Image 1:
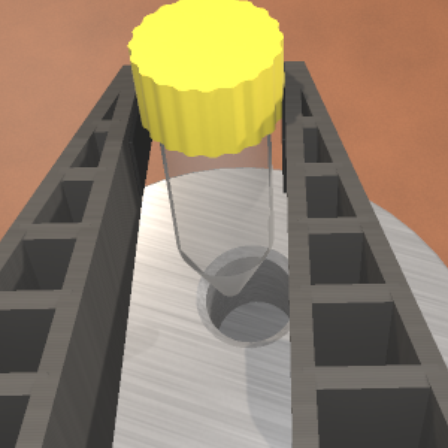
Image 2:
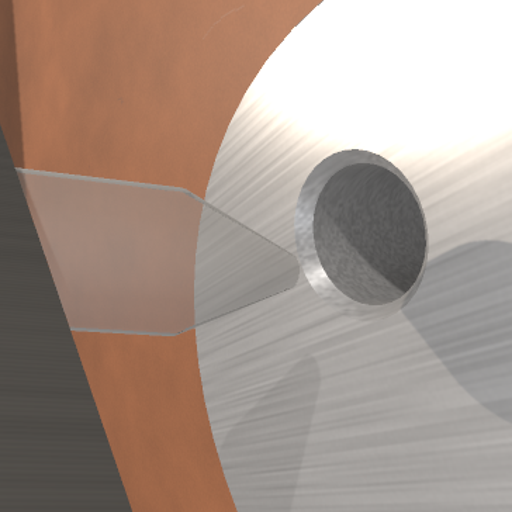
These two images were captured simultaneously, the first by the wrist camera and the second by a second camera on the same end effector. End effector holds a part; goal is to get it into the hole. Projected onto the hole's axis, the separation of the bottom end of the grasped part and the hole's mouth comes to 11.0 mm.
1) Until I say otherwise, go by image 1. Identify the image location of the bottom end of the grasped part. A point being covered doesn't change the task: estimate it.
(230, 286)

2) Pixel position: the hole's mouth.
(250, 294)

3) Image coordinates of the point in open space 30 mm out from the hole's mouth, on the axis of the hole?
(241, 234)

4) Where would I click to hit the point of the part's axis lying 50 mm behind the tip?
(213, 116)

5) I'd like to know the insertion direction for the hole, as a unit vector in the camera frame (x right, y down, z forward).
[0.02, 0.59, 0.81]

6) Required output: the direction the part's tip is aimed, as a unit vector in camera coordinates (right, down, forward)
[0.01, 0.73, 0.68]

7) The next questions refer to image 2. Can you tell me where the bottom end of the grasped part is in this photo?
(289, 271)

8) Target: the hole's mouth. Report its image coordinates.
(353, 234)

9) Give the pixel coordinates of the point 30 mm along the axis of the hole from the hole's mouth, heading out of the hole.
(170, 250)

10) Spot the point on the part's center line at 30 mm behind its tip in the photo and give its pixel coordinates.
(80, 252)

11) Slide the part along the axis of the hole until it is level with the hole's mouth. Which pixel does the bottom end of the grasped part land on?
(350, 264)

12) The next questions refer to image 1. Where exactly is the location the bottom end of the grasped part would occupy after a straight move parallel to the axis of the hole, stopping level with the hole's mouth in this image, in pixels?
(234, 306)

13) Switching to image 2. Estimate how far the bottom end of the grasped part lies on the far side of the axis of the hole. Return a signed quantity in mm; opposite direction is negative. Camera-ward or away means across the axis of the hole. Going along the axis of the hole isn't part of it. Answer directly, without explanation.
1.4

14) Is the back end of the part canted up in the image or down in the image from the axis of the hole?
Up

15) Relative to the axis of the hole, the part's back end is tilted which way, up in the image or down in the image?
Up

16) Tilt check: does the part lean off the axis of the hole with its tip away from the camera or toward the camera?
Toward

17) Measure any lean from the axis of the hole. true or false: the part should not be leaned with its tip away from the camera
false
